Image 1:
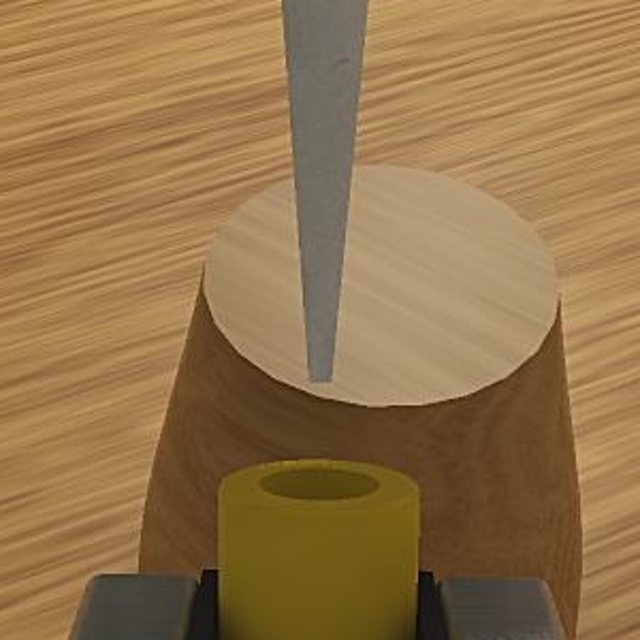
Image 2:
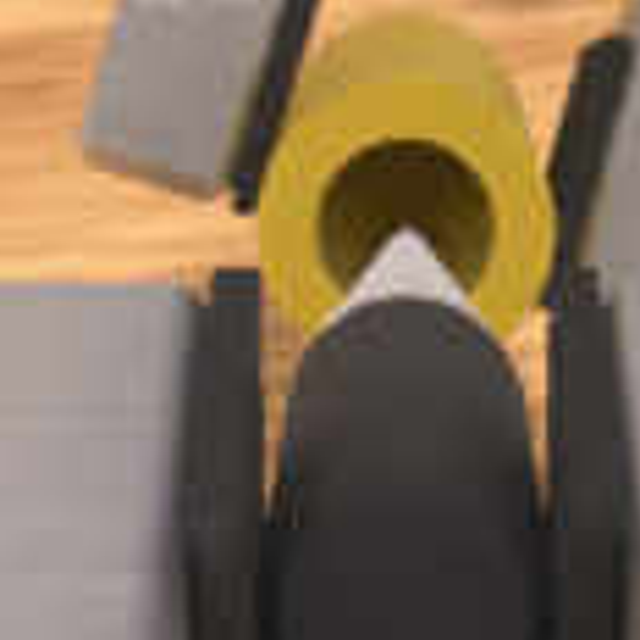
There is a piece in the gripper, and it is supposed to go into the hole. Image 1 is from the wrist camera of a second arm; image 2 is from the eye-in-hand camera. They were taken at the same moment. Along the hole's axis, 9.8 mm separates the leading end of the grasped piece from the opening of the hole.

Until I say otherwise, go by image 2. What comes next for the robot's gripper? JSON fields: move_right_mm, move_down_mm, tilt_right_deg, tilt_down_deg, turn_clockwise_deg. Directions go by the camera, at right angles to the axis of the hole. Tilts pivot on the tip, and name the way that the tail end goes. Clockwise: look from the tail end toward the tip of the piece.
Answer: {"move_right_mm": 0.0, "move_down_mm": 0.1, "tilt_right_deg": 0, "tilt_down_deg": 0, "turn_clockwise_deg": 0}
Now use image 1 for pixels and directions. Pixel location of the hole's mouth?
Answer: (319, 483)
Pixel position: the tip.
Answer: (320, 381)
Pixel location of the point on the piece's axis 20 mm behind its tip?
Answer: (322, 164)
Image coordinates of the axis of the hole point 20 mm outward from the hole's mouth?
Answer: (321, 272)
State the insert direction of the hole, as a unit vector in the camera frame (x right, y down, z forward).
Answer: [-0.01, 0.99, 0.16]
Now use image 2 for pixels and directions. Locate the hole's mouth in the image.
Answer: (405, 228)
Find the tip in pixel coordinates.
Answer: (406, 249)
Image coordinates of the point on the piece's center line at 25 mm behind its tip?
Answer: (406, 316)
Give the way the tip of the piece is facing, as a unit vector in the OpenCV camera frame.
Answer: [0.02, 0.02, 1.00]
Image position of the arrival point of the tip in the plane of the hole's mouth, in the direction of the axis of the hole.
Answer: (406, 227)
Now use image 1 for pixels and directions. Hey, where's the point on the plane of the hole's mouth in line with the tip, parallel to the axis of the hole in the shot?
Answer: (319, 483)
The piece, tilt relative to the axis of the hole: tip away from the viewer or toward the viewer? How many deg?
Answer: 0 deg
